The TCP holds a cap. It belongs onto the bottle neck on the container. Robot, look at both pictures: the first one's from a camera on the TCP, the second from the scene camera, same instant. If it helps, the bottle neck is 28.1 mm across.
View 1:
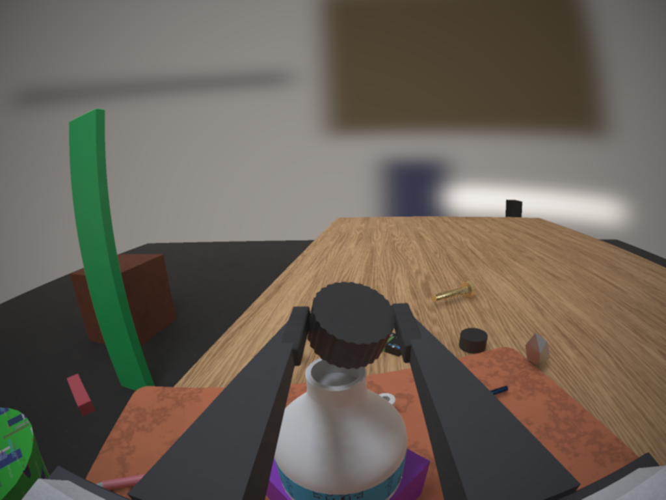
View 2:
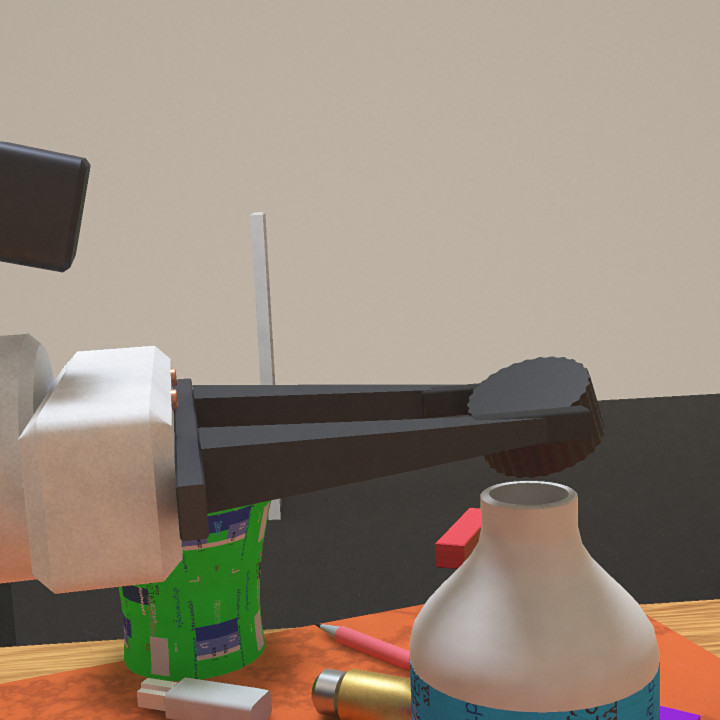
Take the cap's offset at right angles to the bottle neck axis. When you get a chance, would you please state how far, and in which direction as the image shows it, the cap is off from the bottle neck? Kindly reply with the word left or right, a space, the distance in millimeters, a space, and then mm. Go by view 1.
right 5 mm
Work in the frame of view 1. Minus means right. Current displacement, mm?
-5 mm
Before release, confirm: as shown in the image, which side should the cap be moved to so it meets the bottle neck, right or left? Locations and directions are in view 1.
Left
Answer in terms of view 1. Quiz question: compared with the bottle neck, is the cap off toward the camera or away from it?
Away from it
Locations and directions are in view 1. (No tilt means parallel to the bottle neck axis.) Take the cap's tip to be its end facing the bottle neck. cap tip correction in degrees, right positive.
13.0
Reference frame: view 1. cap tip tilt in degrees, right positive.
-13.0
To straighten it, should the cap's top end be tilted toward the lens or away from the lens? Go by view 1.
Away from the lens, 21.2 degrees.
